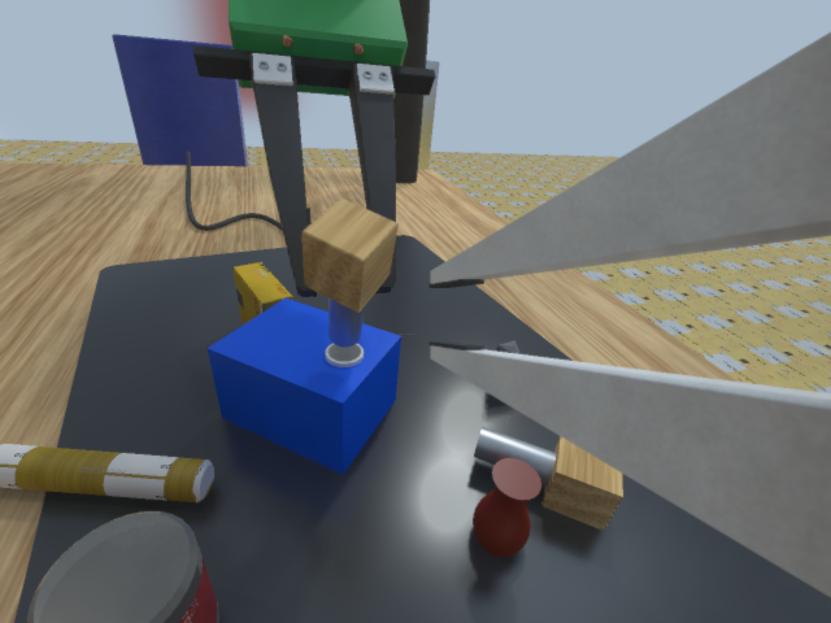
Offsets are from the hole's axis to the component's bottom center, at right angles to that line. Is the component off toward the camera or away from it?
toward
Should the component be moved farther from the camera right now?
Yes
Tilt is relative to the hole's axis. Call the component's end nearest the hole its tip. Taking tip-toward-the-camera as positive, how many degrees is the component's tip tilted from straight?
-19 degrees
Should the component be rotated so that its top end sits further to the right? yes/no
no
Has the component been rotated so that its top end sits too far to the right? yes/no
yes
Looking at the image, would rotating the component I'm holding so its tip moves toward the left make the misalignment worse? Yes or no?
Yes
